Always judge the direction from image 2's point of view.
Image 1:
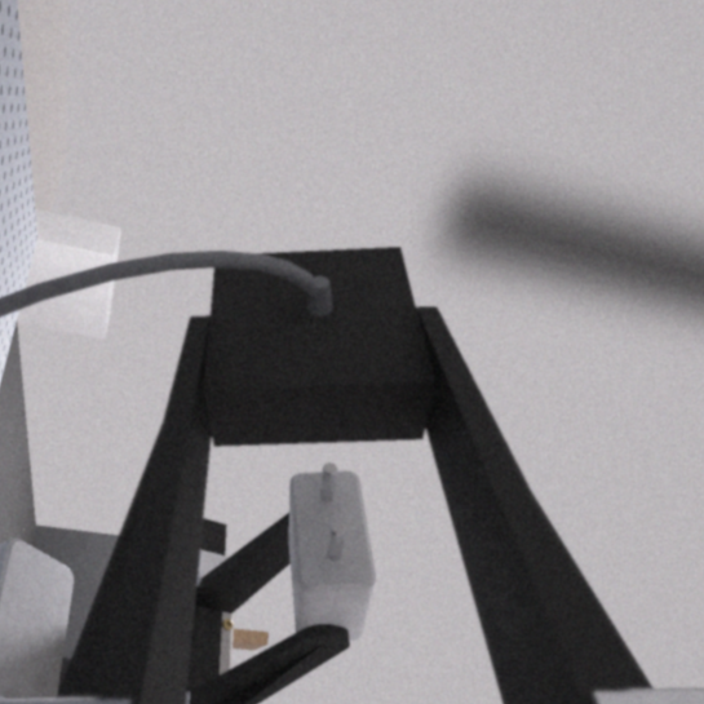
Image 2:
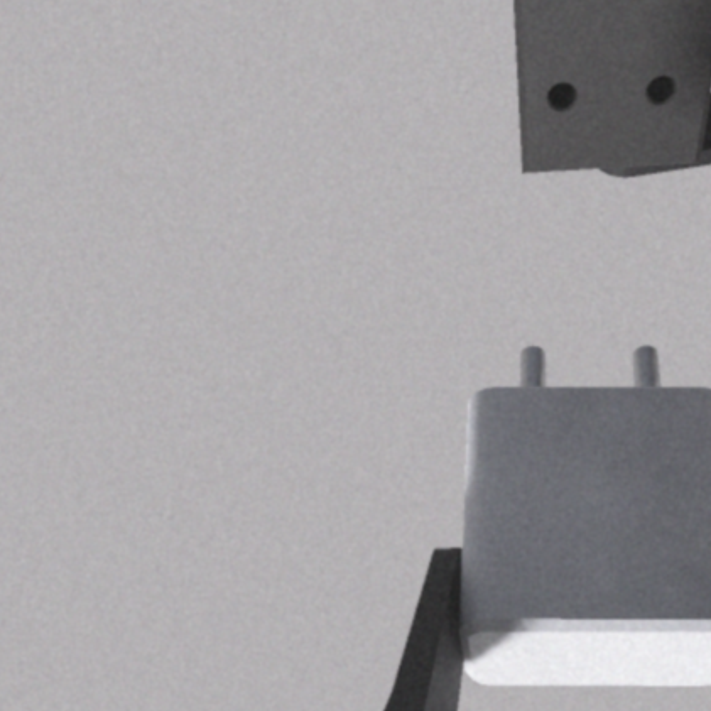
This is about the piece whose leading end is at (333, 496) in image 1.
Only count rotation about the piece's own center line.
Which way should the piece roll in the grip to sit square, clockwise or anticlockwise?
Anticlockwise
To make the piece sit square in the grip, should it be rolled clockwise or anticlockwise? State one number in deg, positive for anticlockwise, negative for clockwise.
3
